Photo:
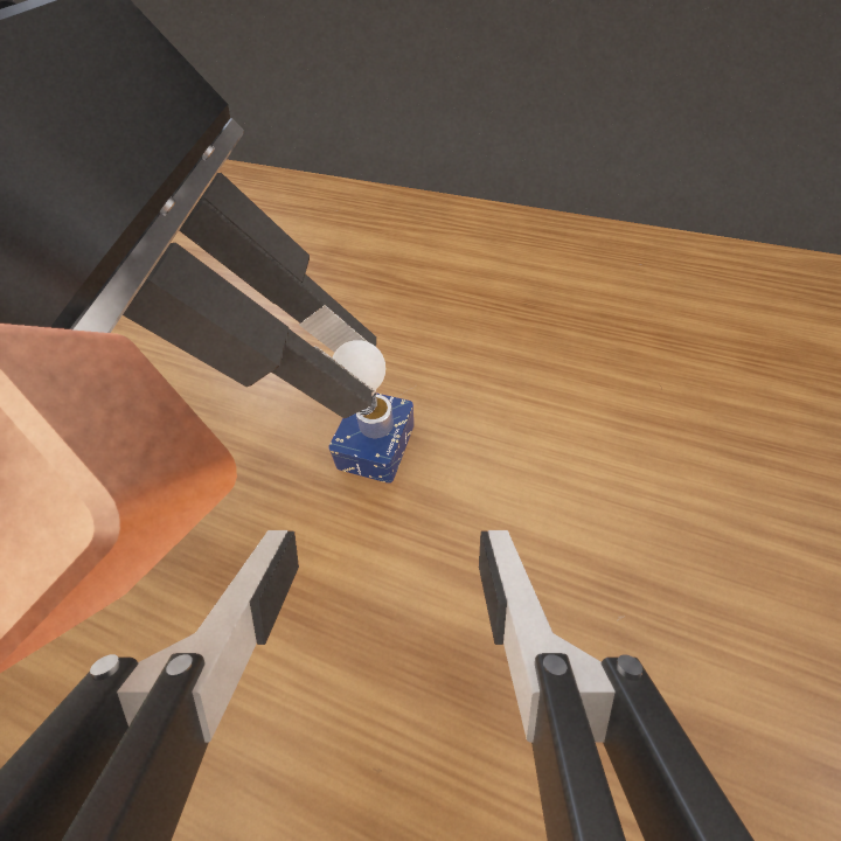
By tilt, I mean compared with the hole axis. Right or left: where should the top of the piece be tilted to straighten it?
left

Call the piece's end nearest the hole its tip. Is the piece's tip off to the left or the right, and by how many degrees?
The left, 2°

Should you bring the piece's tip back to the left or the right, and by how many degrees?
The right, 2°

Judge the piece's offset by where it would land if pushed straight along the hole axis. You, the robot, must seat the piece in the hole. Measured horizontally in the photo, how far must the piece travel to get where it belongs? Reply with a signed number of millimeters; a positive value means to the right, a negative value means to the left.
+4.9 mm

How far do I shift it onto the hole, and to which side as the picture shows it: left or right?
4.9 mm to the right

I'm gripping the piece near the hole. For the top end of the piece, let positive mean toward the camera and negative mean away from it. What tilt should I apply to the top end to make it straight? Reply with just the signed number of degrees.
-4

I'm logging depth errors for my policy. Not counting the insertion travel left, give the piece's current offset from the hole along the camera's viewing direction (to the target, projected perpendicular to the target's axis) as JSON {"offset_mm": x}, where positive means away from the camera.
{"offset_mm": -5.5}
